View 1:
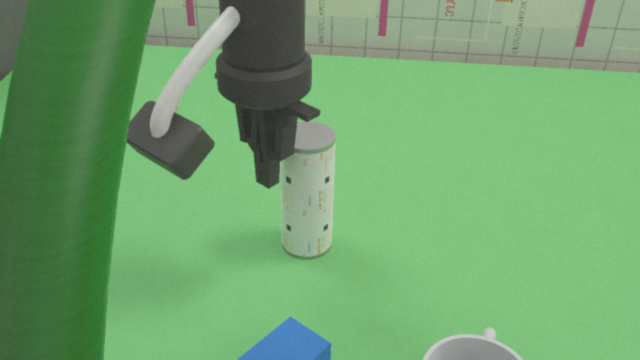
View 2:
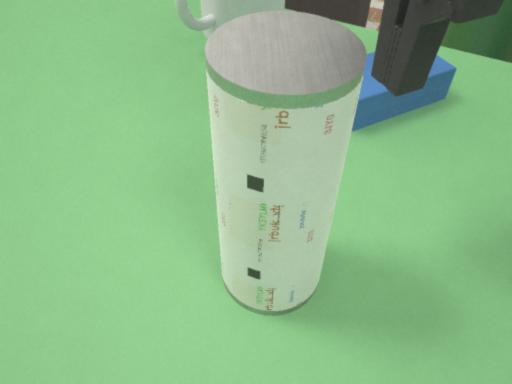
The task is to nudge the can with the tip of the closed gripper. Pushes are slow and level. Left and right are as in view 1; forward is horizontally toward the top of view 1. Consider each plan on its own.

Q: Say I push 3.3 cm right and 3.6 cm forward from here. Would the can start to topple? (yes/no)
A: yes

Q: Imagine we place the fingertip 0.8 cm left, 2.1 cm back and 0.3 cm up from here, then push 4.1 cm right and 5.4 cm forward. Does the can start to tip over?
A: Yes.
